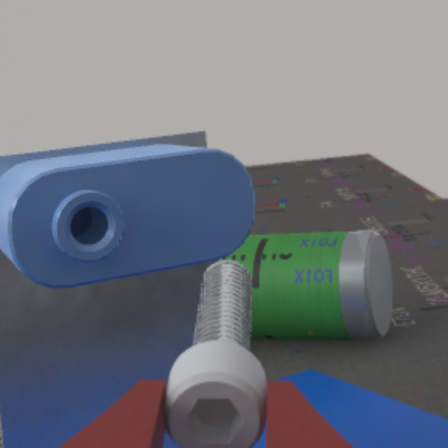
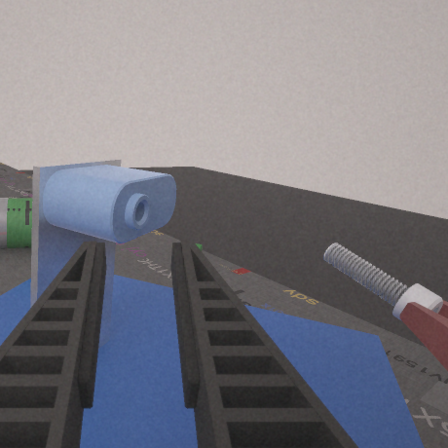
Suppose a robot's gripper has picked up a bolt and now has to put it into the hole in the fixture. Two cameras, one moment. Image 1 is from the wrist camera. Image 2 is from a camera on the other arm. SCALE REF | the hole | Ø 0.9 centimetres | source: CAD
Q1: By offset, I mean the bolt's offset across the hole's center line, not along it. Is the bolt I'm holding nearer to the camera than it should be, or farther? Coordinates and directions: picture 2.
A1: It's farther than it should be.
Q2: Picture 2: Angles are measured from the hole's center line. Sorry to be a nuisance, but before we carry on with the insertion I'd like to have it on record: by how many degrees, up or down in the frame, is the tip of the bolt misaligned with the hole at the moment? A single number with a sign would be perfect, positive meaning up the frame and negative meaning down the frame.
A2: +21°
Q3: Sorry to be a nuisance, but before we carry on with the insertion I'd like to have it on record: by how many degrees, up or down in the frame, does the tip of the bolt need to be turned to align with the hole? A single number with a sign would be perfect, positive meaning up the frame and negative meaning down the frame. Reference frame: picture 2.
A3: -21°
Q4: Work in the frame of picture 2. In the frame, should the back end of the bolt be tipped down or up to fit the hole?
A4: up
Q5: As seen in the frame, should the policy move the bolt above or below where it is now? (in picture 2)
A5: Below
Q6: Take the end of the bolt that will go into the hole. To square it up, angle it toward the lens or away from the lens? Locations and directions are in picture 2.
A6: Toward the lens
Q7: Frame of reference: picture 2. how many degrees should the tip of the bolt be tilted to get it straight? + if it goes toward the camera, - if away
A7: +21°
